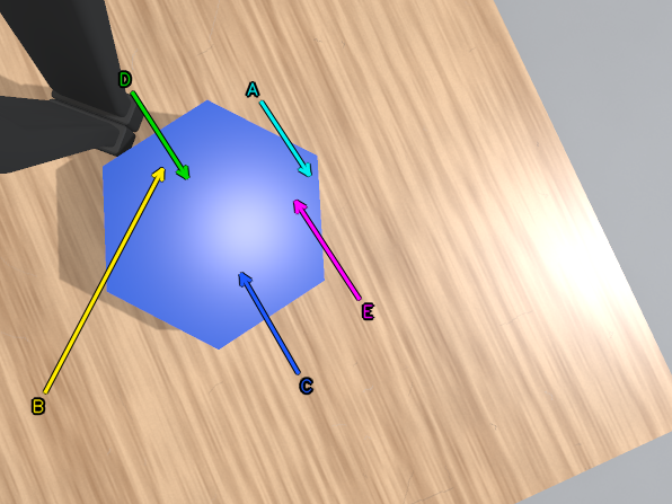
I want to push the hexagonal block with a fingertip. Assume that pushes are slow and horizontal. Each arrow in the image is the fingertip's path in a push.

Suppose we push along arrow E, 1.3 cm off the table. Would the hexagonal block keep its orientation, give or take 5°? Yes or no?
No

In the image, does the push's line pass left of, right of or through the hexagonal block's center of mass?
Right of it

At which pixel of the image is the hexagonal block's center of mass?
(216, 223)

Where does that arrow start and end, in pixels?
From (358, 298) to (296, 202)
